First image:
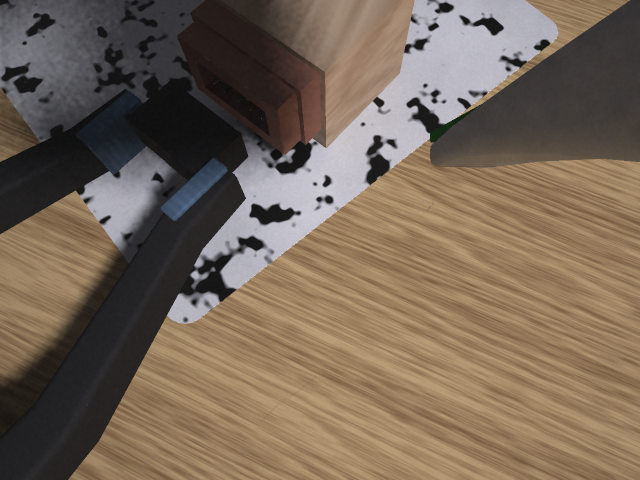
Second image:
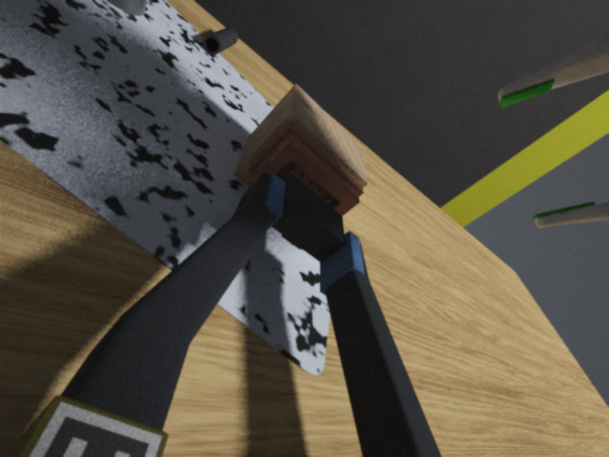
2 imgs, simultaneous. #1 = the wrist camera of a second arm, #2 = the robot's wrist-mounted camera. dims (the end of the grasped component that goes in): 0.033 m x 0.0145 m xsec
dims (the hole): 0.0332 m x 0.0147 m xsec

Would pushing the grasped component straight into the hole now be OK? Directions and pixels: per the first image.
Yes. It's lined up and straight, so guide it straight in.
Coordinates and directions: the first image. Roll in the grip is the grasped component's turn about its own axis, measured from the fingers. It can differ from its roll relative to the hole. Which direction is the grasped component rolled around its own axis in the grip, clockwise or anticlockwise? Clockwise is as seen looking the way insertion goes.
clockwise
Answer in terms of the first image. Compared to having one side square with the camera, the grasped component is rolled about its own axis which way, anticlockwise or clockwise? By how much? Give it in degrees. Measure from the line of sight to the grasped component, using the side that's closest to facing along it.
34° anticlockwise
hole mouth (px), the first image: x=232, y=98
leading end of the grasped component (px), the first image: x=210, y=118
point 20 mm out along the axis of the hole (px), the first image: x=191, y=136
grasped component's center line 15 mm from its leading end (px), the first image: x=179, y=147
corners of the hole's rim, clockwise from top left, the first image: x=194, y=59, x=264, y=111, x=270, y=136, x=204, y=87
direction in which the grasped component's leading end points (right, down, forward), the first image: [0.65, -0.71, 0.26]
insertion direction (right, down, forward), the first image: [0.65, -0.71, 0.26]
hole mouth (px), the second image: x=306, y=191
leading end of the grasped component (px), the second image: x=305, y=204
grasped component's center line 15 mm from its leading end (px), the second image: x=304, y=224
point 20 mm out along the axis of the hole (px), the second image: x=305, y=216
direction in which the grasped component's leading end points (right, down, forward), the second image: [0.02, -0.61, 0.79]
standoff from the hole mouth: 10.9 mm
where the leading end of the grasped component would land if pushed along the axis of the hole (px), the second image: x=306, y=192
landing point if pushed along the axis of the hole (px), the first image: x=233, y=98
